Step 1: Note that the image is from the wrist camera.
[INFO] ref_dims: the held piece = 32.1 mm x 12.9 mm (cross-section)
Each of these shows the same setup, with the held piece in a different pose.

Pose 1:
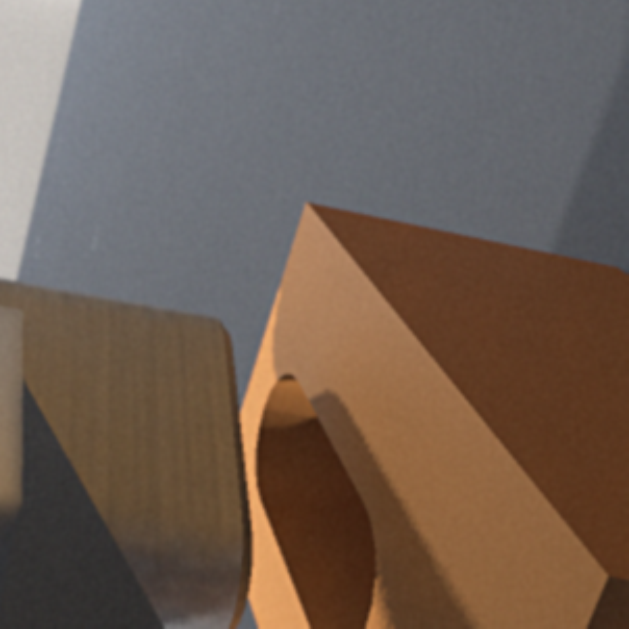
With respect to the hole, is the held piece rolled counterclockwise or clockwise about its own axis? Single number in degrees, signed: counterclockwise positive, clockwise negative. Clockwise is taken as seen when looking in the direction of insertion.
-21
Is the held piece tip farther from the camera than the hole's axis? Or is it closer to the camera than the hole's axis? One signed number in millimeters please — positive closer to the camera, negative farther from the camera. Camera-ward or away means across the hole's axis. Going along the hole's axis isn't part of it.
-2.4
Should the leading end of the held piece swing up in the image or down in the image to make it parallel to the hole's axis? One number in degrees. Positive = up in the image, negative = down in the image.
-1
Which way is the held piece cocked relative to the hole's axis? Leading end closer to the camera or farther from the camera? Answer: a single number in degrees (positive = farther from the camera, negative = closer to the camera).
-3
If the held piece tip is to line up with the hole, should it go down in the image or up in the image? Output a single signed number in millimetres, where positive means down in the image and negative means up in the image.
1.5
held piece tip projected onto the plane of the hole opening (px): [298, 482]
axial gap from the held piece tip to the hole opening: 6.7 mm

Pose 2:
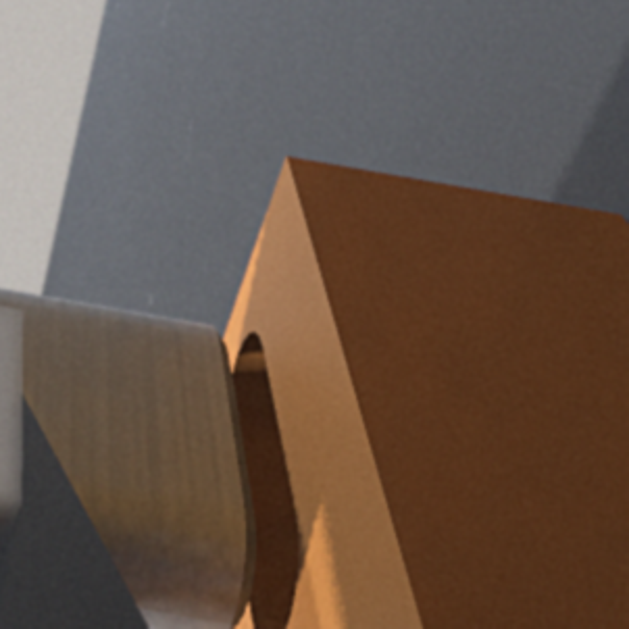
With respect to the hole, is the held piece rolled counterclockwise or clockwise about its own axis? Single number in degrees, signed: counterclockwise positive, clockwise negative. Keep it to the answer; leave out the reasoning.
0
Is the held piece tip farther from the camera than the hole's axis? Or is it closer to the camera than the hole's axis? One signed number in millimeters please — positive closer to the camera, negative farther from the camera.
0.0
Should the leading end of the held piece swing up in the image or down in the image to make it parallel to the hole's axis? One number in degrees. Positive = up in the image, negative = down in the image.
0
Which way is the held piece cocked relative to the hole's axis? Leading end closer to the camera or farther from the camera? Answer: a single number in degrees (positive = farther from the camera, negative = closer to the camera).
0
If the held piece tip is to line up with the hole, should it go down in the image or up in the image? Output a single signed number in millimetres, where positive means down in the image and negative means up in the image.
0.0
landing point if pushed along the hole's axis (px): [257, 475]
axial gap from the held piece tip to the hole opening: 2.9 mm

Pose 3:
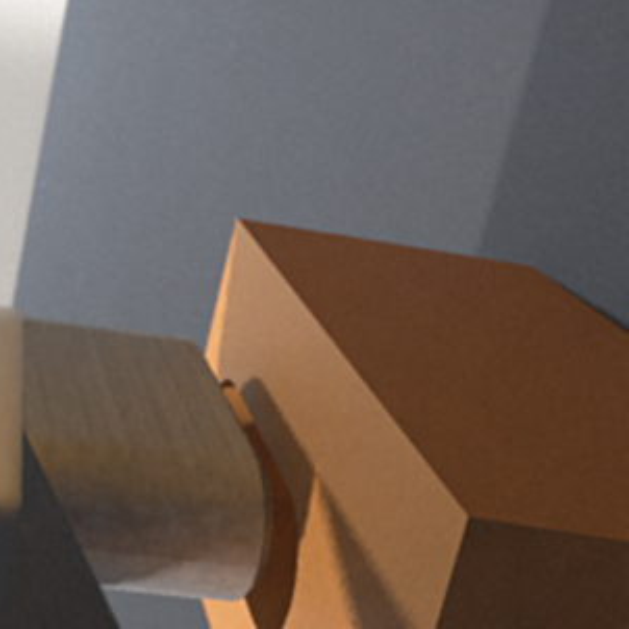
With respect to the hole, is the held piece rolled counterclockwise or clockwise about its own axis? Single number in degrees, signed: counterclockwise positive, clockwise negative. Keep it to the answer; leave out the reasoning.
-3
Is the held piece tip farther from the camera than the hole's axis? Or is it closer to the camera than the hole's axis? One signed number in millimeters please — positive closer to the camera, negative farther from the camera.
1.6
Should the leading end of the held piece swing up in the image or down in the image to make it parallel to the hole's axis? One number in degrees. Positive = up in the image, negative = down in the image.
-2
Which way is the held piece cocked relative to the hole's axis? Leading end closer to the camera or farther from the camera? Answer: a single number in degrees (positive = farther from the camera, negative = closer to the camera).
3
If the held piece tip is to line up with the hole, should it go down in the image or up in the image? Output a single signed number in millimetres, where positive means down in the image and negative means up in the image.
3.0
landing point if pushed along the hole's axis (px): [251, 462]
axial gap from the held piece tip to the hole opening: 3.1 mm

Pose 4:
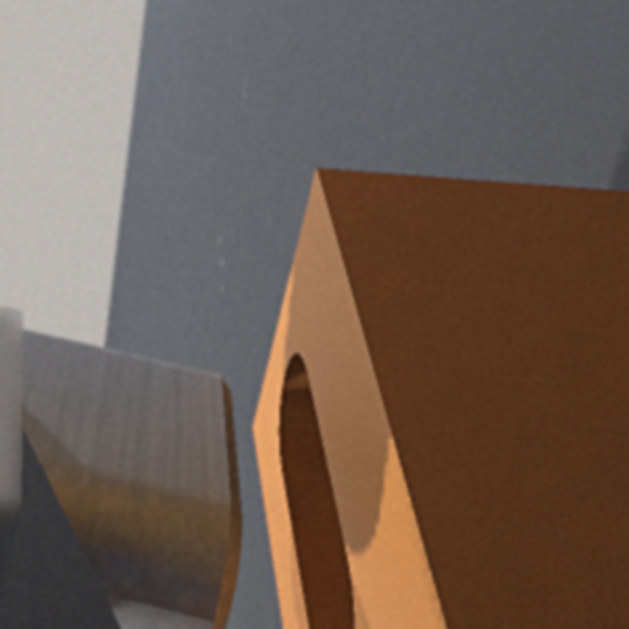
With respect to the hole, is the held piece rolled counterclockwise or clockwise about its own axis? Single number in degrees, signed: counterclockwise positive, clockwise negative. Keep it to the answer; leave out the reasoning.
18
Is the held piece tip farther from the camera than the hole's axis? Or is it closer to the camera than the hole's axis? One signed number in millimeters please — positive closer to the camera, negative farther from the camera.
0.0
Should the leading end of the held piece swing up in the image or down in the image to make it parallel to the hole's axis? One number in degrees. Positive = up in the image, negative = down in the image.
8
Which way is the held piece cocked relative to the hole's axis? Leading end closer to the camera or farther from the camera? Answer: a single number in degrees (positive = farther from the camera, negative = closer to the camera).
-2
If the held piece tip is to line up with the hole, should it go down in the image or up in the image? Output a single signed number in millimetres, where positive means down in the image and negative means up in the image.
0.0
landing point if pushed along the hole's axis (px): [311, 511]
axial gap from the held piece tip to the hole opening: 7.4 mm

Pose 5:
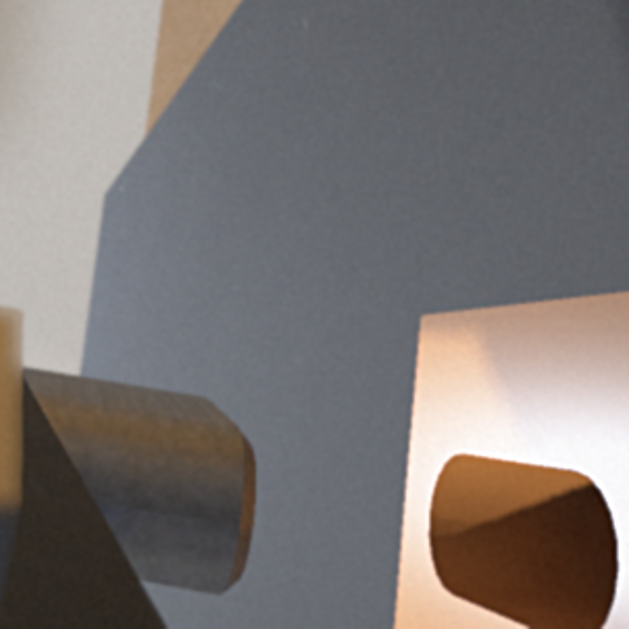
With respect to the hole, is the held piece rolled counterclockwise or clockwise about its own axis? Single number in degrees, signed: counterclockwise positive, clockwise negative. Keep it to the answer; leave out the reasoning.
-6
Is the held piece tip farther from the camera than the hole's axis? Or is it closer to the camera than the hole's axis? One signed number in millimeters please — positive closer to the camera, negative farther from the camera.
-0.1
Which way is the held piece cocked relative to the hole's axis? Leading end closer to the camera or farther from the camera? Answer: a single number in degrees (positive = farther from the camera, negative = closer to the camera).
-5
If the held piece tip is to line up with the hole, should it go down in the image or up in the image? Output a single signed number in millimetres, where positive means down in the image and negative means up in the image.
0.0
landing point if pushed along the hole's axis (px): [508, 537]
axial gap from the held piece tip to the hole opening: 24.9 mm

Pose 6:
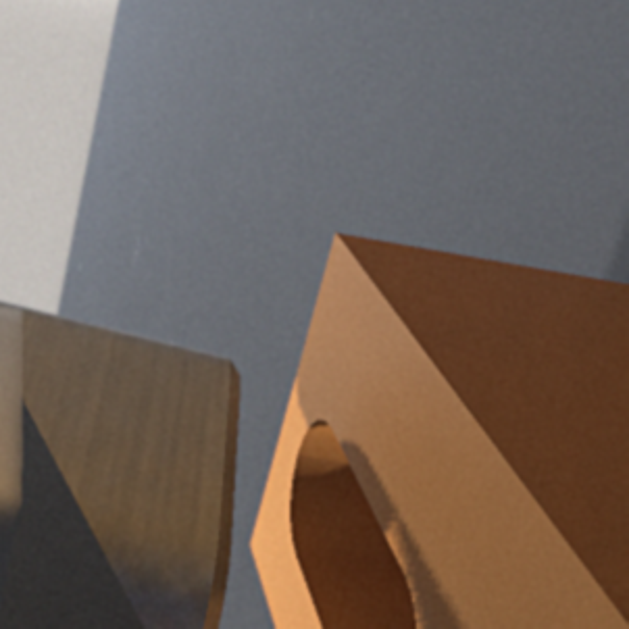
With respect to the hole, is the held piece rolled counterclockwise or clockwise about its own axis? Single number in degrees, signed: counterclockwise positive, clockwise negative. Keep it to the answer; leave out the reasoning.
-12
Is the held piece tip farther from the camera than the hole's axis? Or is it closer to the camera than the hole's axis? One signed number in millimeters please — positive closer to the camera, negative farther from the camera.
-4.1
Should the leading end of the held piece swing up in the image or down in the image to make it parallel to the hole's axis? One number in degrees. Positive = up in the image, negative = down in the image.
5
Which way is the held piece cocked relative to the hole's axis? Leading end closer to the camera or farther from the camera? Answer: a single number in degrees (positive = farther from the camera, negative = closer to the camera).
-8
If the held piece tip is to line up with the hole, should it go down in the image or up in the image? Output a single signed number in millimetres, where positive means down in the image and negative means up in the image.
2.9
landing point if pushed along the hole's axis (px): [328, 523]
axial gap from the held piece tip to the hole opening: 9.0 mm

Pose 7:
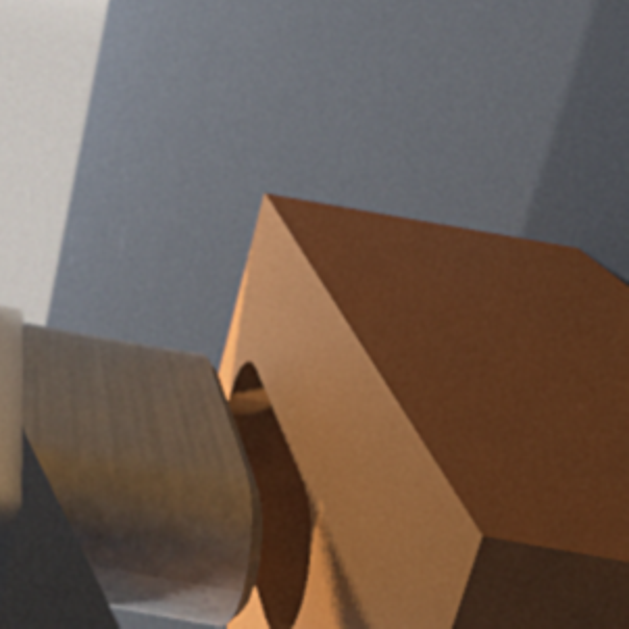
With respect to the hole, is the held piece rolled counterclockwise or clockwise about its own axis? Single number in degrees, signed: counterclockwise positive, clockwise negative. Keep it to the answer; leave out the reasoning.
0
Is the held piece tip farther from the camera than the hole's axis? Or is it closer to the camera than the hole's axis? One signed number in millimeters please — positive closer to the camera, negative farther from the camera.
0.0
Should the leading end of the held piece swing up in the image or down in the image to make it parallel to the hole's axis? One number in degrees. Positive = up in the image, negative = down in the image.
0
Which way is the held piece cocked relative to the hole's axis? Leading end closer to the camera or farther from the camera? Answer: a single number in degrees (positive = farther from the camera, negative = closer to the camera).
0
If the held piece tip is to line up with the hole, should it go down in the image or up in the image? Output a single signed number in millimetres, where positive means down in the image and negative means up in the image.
0.0
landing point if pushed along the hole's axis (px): [260, 483]
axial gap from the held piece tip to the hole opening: 3.4 mm

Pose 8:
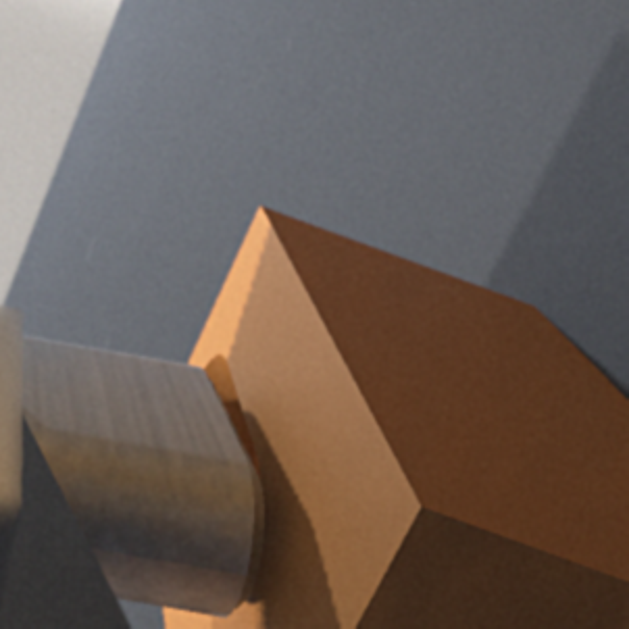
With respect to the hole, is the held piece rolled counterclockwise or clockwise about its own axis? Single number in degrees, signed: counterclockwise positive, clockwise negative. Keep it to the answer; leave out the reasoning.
6
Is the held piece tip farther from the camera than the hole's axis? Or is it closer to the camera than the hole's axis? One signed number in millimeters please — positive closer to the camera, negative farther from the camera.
9.1
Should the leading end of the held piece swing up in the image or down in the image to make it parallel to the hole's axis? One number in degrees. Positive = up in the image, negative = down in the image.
-10
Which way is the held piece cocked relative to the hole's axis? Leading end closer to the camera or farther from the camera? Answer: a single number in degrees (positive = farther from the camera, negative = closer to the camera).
-3
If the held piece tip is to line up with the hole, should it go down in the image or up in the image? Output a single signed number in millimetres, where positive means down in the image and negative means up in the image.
-1.3
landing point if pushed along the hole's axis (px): [240, 487]
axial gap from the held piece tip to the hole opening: 1.8 mm
